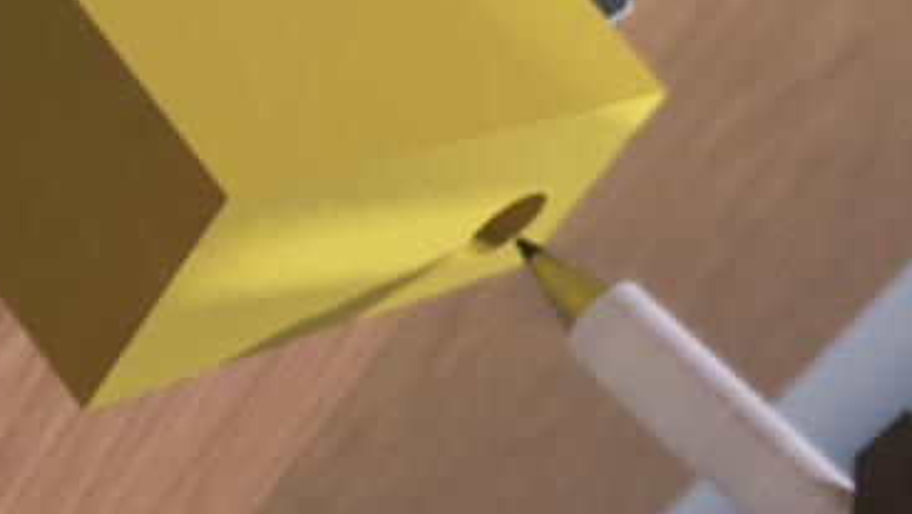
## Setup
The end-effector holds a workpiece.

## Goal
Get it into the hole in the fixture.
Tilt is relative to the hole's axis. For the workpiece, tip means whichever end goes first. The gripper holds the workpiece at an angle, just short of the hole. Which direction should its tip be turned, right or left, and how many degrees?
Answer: Right, 7.7 degrees

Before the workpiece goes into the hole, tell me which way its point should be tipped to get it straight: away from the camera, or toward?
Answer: Toward

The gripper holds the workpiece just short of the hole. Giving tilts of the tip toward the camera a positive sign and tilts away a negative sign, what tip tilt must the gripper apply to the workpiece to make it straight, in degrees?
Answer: +8.6°

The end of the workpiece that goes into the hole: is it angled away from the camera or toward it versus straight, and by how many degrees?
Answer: Away from the camera, 8.6°
